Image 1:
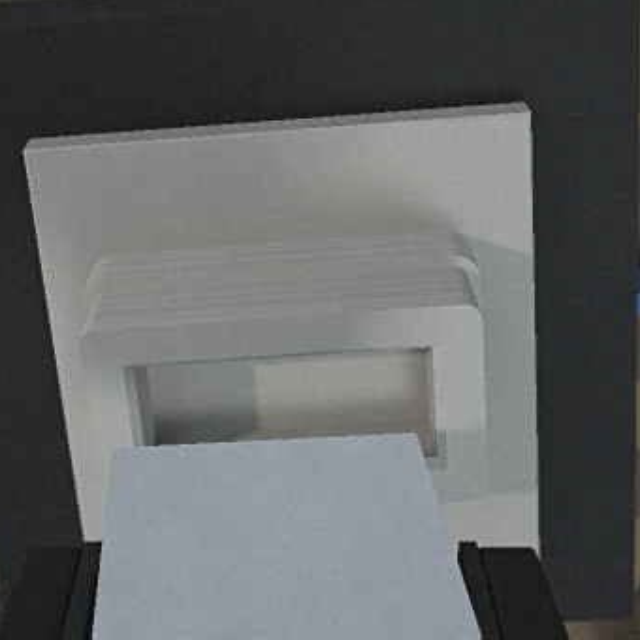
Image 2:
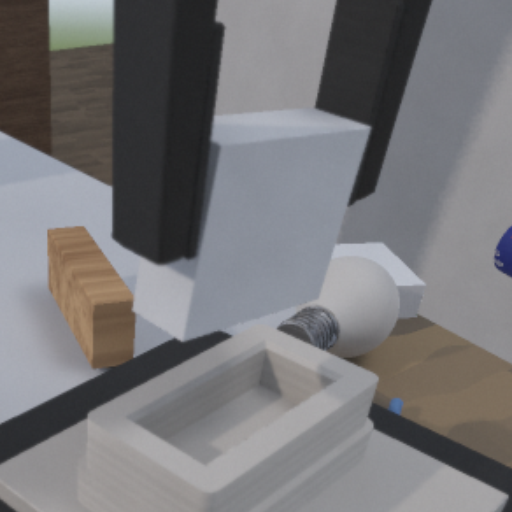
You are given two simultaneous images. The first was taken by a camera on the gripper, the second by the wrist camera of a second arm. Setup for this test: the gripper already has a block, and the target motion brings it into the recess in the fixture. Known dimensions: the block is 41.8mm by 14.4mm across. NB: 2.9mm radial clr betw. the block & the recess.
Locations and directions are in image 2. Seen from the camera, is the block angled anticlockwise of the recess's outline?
No
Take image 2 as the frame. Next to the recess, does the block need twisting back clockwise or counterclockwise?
counterclockwise
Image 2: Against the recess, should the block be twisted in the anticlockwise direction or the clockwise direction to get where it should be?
anticlockwise
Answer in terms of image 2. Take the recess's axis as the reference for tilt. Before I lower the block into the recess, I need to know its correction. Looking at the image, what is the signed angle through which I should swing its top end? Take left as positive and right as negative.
5°
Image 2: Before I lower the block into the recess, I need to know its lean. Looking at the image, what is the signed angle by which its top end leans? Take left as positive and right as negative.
-5°
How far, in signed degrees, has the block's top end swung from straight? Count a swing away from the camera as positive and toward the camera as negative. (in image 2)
+3°
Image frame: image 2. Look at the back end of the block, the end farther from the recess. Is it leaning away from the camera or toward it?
Away
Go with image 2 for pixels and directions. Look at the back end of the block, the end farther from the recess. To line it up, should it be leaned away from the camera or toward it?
Toward it
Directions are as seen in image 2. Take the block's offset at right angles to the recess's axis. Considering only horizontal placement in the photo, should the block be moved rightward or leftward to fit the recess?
It should be moved rightward.
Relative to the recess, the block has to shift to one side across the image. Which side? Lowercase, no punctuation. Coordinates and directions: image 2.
right
